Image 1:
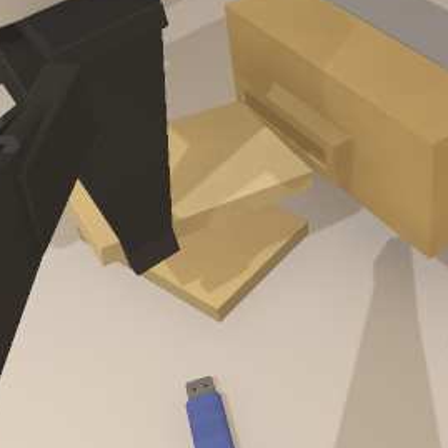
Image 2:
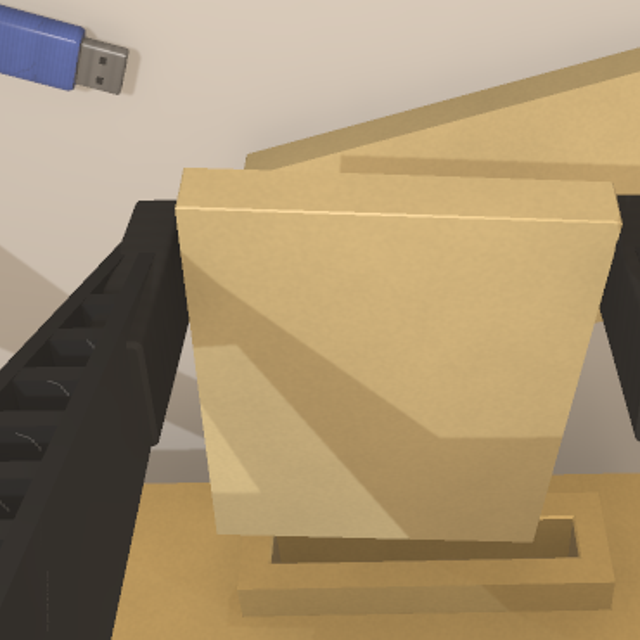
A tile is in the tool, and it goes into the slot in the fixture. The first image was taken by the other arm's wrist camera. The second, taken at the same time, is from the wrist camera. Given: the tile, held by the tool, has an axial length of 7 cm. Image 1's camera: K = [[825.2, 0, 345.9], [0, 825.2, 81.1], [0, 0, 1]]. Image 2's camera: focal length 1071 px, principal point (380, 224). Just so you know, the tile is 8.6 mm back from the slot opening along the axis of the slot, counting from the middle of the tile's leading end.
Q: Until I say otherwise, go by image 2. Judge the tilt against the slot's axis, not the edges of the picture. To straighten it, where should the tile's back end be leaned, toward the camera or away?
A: It should be leaned away from the camera.
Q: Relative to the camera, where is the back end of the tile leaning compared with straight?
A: Toward the camera
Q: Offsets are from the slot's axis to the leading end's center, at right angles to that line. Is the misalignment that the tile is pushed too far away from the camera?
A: No
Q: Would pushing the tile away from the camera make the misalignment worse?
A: No
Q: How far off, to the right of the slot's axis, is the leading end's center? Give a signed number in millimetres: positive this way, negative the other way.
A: -7.6
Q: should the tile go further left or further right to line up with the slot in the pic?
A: further right
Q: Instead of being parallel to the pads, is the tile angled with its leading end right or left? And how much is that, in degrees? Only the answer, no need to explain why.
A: Left, 3°
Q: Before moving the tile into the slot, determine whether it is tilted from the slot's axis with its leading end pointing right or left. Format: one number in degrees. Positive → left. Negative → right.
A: 5
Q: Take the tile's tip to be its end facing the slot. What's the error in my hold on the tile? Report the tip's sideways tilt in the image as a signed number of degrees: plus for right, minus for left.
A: -5°
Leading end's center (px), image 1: (274, 141)
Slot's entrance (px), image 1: (282, 126)
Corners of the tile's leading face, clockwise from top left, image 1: (239, 100), (313, 171), (312, 187), (239, 115)
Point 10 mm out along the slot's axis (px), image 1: (259, 138)
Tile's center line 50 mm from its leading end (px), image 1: (136, 187)
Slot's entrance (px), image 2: (423, 539)
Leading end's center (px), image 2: (375, 519)
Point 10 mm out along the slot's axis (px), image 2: (422, 501)
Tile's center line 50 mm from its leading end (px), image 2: (390, 312)
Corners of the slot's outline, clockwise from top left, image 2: (274, 523), (572, 517), (579, 555), (270, 561)
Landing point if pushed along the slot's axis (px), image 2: (377, 551)
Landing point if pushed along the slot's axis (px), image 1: (294, 131)
